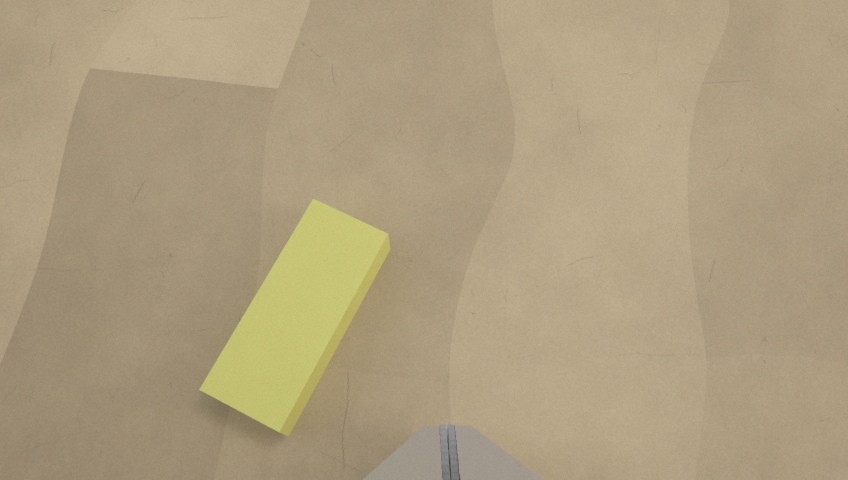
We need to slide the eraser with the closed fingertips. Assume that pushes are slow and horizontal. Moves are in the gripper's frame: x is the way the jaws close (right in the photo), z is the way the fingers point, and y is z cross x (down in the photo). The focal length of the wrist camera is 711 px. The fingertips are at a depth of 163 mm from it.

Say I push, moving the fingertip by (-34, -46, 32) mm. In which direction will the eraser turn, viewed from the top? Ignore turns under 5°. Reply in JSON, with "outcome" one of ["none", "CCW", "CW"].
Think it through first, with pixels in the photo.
The push goes from (446, 445) to (307, 222).
In the photo, it goes mostly up.
The center of mass is at (301, 314).
The push's line passes right of the center of mass.
Pushing up, right of the center of mass, turns it counterclockwise.
Answer: {"outcome": "CCW"}

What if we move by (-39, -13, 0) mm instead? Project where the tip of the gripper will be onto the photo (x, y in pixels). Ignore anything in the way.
(271, 397)

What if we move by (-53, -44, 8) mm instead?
(207, 252)

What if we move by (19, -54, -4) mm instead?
(537, 216)
